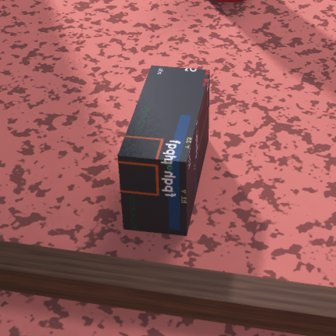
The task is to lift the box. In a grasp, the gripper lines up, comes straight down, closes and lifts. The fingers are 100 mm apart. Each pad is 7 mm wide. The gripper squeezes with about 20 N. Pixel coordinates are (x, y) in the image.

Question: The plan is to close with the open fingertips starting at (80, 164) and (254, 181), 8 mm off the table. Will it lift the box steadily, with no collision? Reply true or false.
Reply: true
